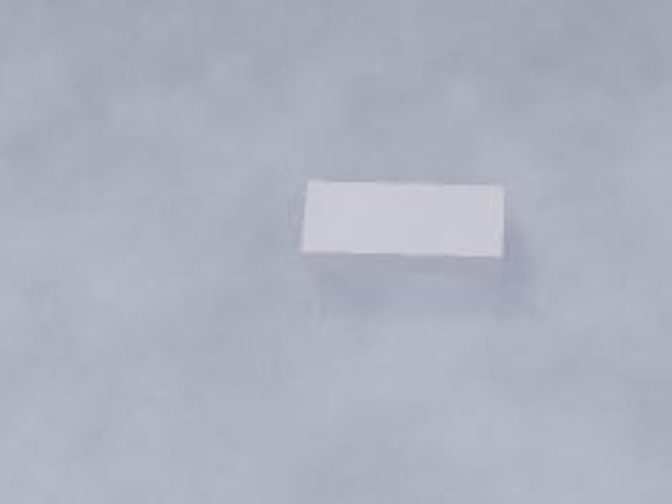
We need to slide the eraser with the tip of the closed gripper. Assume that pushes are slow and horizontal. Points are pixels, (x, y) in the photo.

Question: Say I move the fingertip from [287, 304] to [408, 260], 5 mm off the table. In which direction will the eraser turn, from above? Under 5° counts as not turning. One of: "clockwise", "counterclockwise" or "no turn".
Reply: no turn
